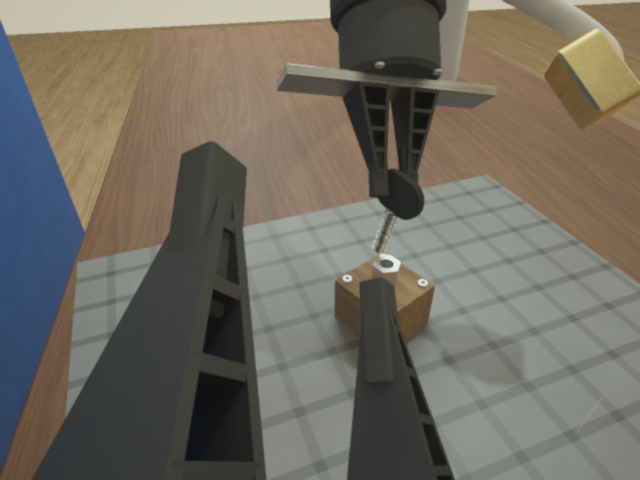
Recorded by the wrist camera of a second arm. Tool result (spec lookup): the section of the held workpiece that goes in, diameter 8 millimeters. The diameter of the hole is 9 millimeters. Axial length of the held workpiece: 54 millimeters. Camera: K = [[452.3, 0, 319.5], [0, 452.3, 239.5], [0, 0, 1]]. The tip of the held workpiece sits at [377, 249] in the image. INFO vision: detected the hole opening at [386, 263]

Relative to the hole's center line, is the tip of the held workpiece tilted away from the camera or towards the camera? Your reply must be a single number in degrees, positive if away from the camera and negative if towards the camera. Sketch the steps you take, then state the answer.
Tip at [377, 249]
50 mm back along its center line: [403, 183]
If it were straight, that would be at [384, 179]
The difference has a component of 0.8 px towards the camera
At about 0.89 px/mm, that's 0.8 / 0.89 = 0.9 mm
Its tail end leans asin(0.9 / 50) = 1° that way, so its tip points away from the camera
So: 1
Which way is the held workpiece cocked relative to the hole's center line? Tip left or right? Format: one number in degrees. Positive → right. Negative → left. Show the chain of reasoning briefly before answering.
Tip at [377, 249]
50 mm back along its center line: [403, 183]
If it were straight, that would be at [384, 179]
The difference has a component of 19.1 px right
At about 1.82 px/mm, that's 19.1 / 1.82 = 10.5 mm
Its tail end leans asin(10.5 / 50) = 12° that way, so its tip points left
So: -12
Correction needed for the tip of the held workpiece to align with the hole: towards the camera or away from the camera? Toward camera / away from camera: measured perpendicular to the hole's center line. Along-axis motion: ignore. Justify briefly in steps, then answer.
Tip at [377, 249], hole at [386, 263]
Gap along the axis ≈ 3.1 mm
Pushed straight in, it lands at [377, 253]
Its miss has a component of 9.1 px away from the camera
Scale that way ≈ 1.02 px/mm
Offset = 9.1 / 1.02 = 8.9 mm
So: Towards
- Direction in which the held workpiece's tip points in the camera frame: [-0.20, 0.75, 0.63]
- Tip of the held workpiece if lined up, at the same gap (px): [387, 259]
